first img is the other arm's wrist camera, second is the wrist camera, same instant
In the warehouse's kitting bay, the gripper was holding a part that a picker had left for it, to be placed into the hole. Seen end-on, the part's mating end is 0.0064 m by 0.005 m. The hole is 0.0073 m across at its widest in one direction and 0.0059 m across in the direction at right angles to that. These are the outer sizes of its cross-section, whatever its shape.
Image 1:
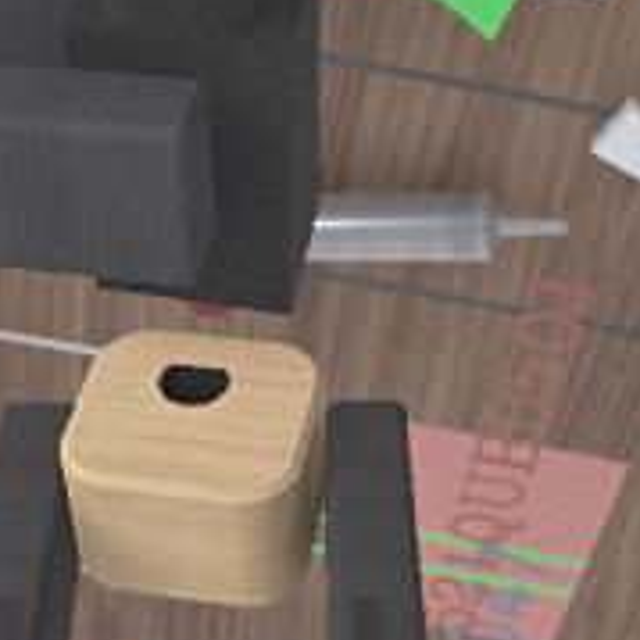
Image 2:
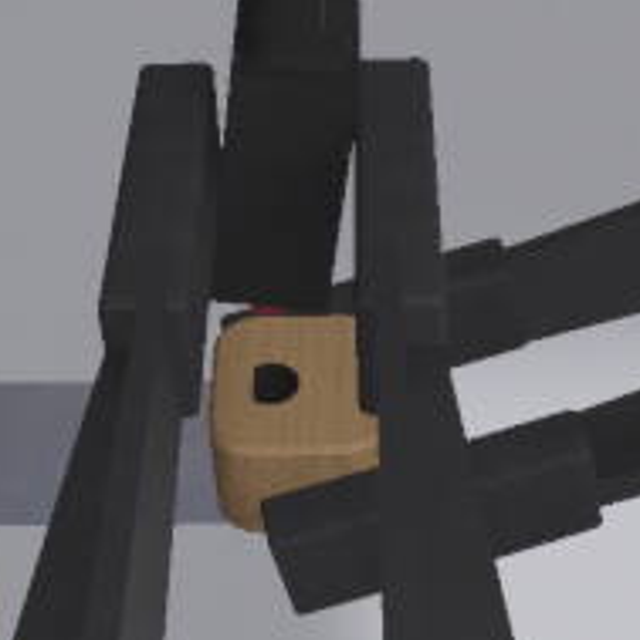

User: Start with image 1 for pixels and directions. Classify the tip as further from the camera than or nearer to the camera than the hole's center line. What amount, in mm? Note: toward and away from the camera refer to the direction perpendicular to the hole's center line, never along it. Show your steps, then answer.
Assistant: Image 1: tip at (213, 292), hole at (194, 381)
Image 2: tip at (265, 299), hole at (271, 383)
Let g be the gap along the axis, d the offset away from image 1's camera, and s the offset to the right in image 1
s ≈ 2.7 mm
In image 1 it looks 8.2 mm out along the axis: 0.73 g + 0.68 d - 0.01 s = 8.2
In image 2 it looks 0.2 mm across the axis (right is positive): -0.98 d - 0.2 s = 0.2
Solving: g = 12.0 mm, d = -0.8 mm
Answer: Nearer, 0.8 mm
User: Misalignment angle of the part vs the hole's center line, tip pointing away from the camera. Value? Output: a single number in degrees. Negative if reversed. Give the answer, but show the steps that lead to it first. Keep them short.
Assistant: Tip at (213, 292)
30 mm back along its center line: (198, 54)
If it were straight, that would be at (190, 22)
The difference has a component of 29.4 px nearer to the camera
At about 6.23 px/mm, that's 29.4 / 6.23 = 4.7 mm
Its rear end leans asin(4.7 / 30) = 9° that way, so its tip points further from the camera
Answer: 9
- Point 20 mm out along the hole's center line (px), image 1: (178, 223)
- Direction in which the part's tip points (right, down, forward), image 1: [0.01, 0.56, 0.83]
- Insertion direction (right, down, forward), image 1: [0.03, 0.68, 0.73]
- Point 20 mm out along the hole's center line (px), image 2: (260, 266)
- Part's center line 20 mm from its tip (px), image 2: (281, 166)
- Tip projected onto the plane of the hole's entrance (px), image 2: (271, 367)
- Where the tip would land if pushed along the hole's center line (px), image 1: (221, 384)
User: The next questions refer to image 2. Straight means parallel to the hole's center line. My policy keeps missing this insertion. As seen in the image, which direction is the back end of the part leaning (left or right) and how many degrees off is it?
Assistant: Right, 9 degrees
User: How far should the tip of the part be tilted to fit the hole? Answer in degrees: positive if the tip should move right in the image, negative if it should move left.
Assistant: +9°
